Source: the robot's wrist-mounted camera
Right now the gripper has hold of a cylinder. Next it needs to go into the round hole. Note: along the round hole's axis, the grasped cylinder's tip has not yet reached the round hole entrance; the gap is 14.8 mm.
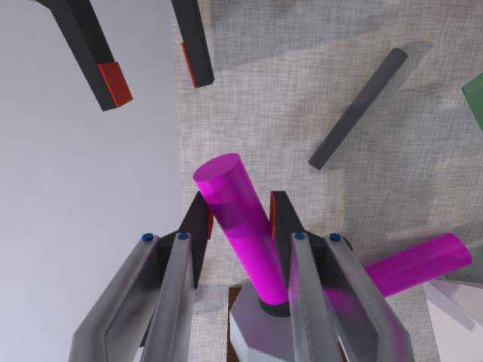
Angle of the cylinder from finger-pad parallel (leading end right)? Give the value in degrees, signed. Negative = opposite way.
23
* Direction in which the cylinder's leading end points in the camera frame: [0.38, 0.81, 0.44]
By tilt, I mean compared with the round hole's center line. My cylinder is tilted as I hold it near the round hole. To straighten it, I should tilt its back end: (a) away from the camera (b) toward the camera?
a
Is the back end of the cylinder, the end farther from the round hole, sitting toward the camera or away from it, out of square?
Toward the camera
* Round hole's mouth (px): (279, 300)
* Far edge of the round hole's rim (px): (279, 286)
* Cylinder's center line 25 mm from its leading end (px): (265, 262)
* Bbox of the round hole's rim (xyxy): [259, 286, 299, 316]
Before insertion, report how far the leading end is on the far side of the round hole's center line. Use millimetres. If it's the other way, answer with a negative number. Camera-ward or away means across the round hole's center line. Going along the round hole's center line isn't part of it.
-3
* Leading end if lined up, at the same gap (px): (280, 283)
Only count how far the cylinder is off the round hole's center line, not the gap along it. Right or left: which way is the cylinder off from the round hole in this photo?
It's off to the left.
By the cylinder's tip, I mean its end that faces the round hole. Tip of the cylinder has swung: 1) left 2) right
2
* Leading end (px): (277, 286)
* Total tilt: 24 degrees
